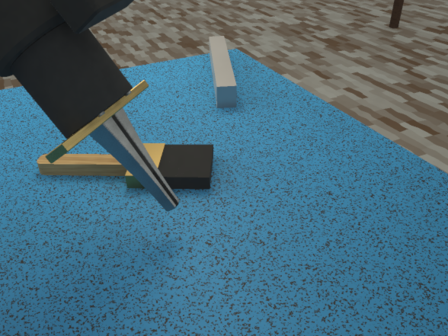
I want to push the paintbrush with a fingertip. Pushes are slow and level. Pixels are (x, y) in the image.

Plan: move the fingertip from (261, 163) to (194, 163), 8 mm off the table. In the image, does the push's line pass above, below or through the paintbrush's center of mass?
Through it

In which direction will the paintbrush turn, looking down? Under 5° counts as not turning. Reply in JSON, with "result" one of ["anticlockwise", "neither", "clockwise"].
{"result": "neither"}
